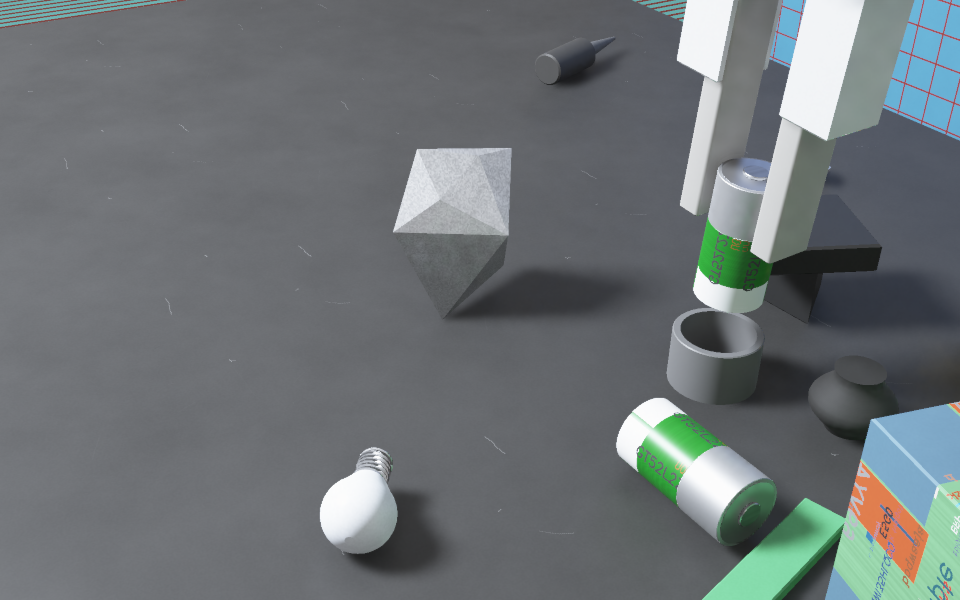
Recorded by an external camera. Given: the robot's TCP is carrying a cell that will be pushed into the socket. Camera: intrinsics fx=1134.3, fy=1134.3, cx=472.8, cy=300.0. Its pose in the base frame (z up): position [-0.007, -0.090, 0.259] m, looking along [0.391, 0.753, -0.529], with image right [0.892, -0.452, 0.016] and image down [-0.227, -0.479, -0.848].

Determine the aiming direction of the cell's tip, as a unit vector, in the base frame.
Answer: [-0.02, 0.07, -1.00]
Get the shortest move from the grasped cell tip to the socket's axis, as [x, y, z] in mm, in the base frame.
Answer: [0.4, 2.3, 0.0]
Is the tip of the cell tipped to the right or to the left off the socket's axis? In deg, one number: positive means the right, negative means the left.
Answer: -3
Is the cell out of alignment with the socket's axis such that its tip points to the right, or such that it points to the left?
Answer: left
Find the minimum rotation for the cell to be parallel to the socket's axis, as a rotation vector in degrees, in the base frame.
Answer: [-4, -1, 0]
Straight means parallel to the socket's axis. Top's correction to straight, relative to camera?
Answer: 2° away from the camera.
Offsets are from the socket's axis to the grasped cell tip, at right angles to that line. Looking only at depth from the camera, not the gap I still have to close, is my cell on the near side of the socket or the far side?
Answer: It's on the near side.
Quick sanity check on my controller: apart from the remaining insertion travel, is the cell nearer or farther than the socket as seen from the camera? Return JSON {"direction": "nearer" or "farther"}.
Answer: {"direction": "nearer"}
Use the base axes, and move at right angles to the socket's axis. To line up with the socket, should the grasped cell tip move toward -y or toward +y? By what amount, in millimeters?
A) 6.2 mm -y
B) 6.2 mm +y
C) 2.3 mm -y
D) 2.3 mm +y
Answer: D
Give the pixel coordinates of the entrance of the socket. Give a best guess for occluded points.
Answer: (718, 331)
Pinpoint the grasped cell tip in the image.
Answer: (728, 293)
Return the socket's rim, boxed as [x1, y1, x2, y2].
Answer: [680, 311, 757, 353]
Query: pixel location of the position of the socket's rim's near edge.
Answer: (715, 352)
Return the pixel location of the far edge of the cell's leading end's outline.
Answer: (731, 275)
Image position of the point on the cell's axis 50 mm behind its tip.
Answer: (755, 174)
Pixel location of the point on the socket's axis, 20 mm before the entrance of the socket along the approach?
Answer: (725, 286)
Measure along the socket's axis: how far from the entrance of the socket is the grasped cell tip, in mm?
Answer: 18.4 mm
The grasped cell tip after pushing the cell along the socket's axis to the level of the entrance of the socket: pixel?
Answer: (721, 334)
